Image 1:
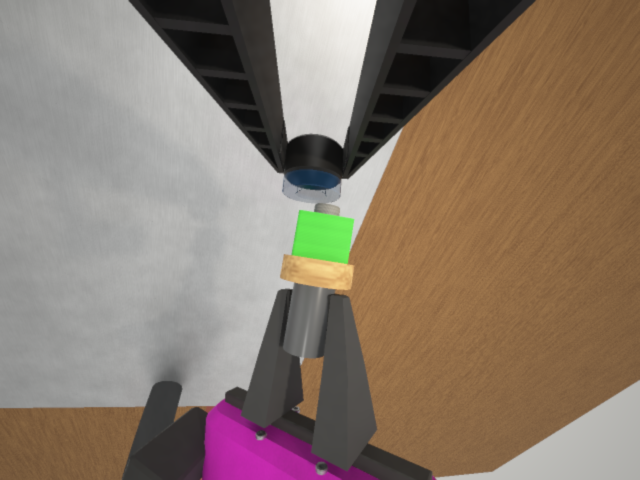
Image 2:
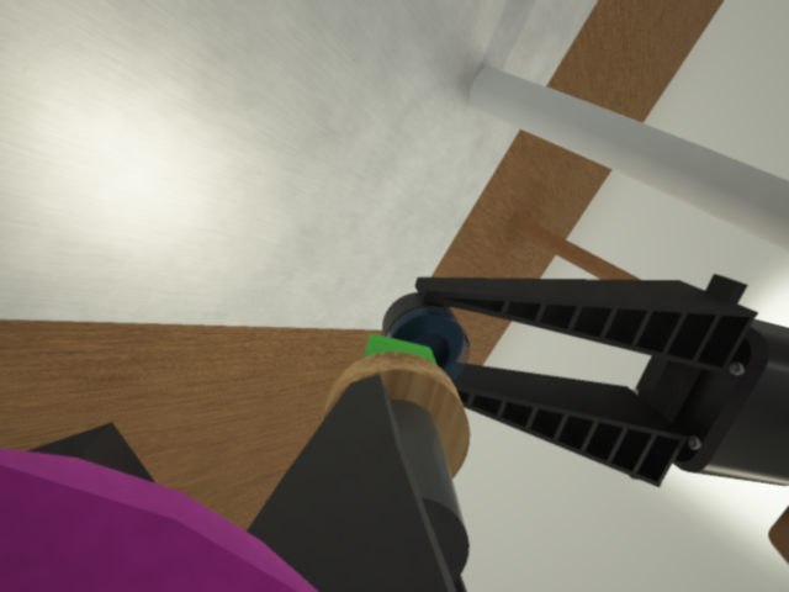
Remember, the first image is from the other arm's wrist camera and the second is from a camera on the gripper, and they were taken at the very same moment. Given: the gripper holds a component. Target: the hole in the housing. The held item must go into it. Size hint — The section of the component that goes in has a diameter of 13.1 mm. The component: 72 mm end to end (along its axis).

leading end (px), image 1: (327, 206)
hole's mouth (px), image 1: (311, 195)
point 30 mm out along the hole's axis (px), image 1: (305, 259)
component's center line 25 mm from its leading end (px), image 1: (319, 255)
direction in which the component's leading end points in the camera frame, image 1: [0.16, -0.98, 0.09]
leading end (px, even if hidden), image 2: (389, 372)
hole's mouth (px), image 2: (428, 354)
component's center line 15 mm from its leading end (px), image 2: (391, 393)
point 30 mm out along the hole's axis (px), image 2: (448, 406)
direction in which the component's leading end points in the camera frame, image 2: [-0.05, -0.24, 0.97]
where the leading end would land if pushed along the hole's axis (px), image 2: (388, 370)
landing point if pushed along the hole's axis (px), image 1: (327, 203)

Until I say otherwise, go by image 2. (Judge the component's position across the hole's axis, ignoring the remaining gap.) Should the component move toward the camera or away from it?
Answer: toward

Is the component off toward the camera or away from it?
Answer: away

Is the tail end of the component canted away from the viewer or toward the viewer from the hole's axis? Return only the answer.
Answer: toward

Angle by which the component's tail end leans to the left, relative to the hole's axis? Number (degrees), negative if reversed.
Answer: 1

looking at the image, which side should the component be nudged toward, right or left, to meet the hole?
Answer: right

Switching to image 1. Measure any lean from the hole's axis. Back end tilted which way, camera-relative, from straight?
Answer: Away from the camera.

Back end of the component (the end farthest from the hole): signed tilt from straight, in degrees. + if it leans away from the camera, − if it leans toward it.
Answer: 4°
